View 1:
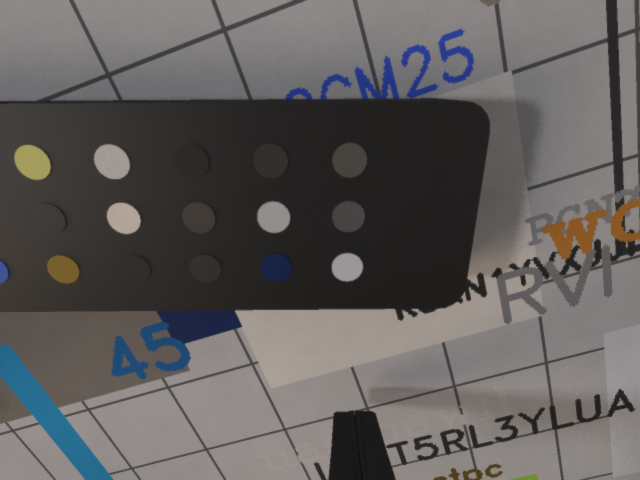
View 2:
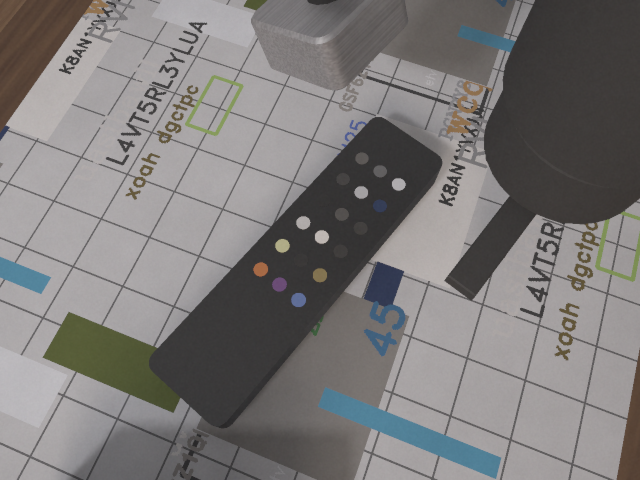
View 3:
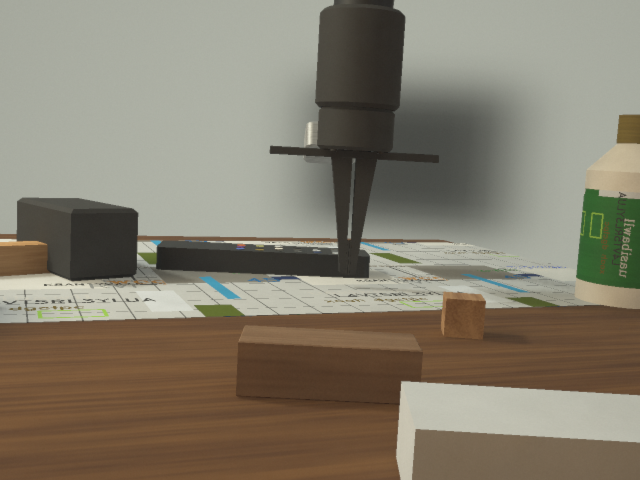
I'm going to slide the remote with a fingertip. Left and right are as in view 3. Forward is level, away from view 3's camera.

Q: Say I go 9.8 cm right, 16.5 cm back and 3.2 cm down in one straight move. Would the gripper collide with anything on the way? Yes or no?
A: Yes
